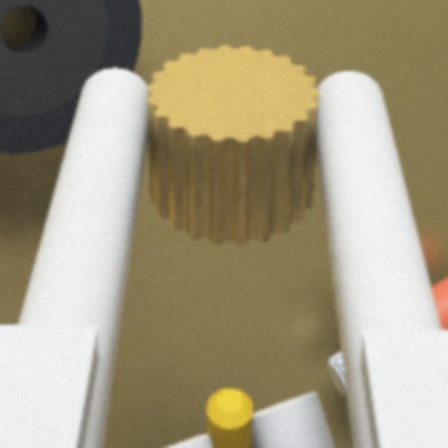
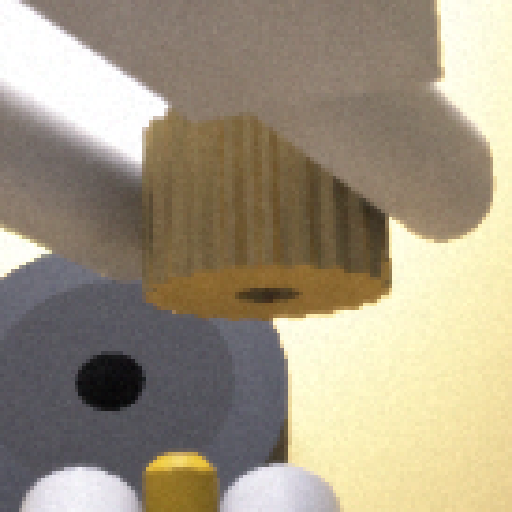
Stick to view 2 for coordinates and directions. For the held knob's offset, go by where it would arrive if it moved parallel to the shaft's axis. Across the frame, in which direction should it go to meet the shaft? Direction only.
left
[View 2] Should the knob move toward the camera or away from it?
toward
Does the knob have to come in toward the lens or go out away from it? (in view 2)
in
